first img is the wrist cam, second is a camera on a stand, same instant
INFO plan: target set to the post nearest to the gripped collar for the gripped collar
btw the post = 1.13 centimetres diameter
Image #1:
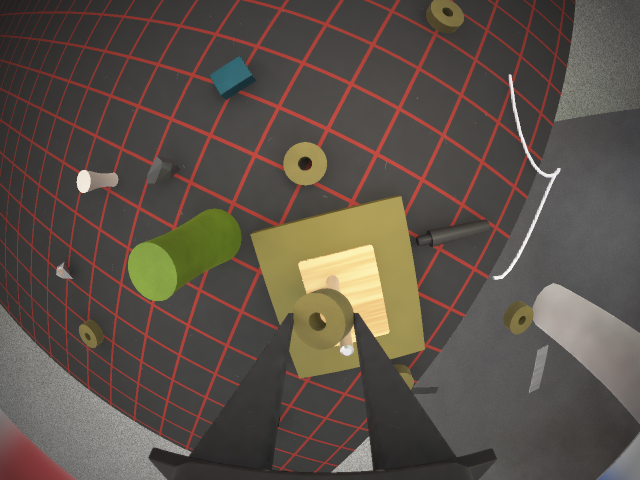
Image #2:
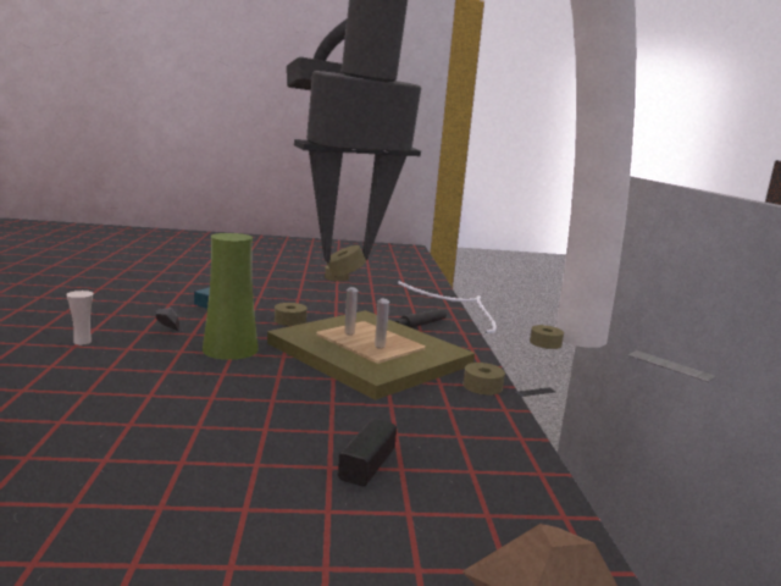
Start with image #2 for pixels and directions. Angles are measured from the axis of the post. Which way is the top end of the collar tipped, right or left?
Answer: It's tipped left.
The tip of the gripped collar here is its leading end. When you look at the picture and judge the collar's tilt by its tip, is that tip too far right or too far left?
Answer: The tip is too far right.
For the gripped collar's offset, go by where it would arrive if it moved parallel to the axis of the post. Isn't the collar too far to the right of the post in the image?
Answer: No
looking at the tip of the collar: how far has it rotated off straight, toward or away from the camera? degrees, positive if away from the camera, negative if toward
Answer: +3°
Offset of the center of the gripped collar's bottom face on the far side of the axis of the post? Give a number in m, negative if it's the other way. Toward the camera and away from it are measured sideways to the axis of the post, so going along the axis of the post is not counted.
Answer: -0.002
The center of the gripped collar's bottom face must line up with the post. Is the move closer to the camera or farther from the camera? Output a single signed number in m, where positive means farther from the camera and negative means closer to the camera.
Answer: +0.002
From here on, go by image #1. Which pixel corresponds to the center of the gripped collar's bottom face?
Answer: (328, 315)
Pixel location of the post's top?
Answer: (334, 303)
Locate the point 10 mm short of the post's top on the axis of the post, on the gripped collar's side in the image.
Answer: (334, 308)
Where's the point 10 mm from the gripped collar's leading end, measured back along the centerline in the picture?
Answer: (321, 319)
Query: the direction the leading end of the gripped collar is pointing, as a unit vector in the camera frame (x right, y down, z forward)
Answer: [0.44, -0.02, 0.90]
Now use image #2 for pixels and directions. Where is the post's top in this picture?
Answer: (352, 288)
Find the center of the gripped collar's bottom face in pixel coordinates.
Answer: (349, 268)
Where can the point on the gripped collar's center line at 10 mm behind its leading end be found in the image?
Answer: (345, 259)
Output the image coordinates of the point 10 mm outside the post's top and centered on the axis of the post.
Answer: (353, 278)
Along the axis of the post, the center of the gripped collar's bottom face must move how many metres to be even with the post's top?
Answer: 0.021 m
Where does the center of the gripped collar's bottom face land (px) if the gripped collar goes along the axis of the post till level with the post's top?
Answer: (347, 288)
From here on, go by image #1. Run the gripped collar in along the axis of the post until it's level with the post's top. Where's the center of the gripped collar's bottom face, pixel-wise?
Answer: (327, 302)
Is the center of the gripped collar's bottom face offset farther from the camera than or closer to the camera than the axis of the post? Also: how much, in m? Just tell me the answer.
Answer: 0.001 m closer
